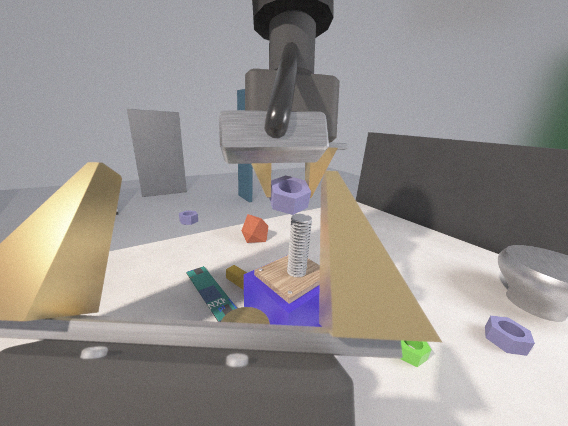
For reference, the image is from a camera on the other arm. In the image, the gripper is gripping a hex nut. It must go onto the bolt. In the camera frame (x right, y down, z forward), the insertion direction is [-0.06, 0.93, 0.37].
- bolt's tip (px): (301, 217)
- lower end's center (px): (288, 202)
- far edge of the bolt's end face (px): (301, 213)
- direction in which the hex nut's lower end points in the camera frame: [-0.11, 0.77, 0.63]
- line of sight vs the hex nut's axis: 54 degrees
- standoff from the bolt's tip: 16 mm
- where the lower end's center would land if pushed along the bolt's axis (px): (287, 216)
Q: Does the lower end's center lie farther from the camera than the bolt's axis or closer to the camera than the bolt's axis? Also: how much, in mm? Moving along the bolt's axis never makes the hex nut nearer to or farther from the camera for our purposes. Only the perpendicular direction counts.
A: Hard to tell from this view: probably between 9 mm closer and 4 mm farther. A closer look or another angle would help.
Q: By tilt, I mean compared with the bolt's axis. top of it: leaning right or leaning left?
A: right
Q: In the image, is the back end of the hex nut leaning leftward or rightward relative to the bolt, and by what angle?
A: Rightward, 4°
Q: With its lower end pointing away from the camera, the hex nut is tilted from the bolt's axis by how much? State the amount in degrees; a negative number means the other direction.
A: 17
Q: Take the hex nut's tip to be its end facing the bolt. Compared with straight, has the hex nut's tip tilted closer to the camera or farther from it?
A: Farther from the camera.
